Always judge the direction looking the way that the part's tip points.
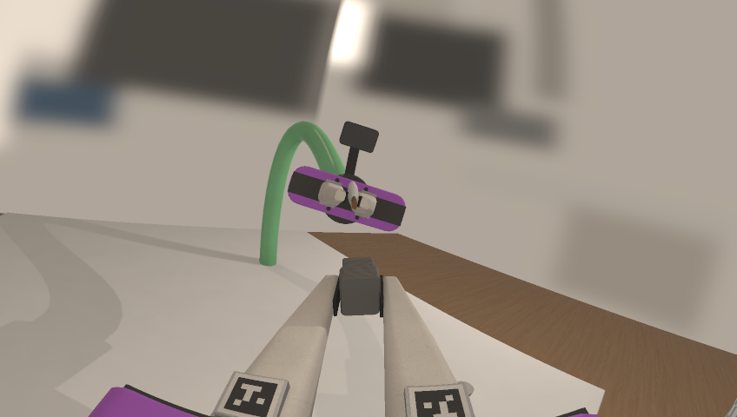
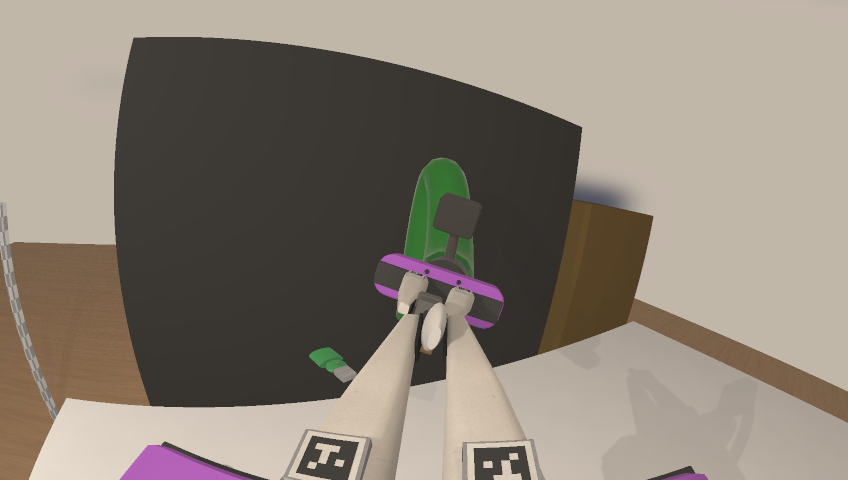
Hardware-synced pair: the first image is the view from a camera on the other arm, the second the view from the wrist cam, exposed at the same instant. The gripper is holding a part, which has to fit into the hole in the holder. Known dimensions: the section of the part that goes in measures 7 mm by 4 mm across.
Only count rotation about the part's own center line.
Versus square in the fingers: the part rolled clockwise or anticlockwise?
Clockwise

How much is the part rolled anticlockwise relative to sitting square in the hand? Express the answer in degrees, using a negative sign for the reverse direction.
-20
